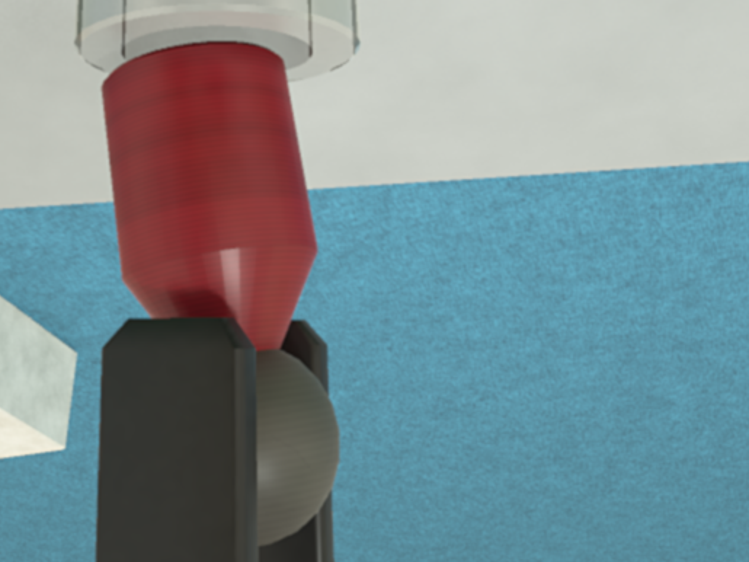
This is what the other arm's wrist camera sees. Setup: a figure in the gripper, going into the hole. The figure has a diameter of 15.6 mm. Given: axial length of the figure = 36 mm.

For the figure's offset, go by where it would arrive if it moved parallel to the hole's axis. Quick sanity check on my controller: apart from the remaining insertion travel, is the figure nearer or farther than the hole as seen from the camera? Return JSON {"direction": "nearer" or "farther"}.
{"direction": "farther"}

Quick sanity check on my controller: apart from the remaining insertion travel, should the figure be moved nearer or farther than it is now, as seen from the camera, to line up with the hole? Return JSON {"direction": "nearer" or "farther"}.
{"direction": "nearer"}

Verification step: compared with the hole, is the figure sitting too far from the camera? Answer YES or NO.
YES

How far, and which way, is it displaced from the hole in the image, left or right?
2 mm left

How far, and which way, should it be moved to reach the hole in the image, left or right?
2 mm right

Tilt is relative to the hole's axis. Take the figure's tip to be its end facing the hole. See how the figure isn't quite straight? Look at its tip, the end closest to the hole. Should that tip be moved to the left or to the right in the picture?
Right

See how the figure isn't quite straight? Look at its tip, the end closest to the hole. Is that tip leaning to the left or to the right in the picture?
Left

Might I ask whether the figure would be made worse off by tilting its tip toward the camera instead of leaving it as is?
No

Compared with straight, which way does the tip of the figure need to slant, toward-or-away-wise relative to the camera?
Toward the camera

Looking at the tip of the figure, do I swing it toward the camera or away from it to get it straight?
Toward
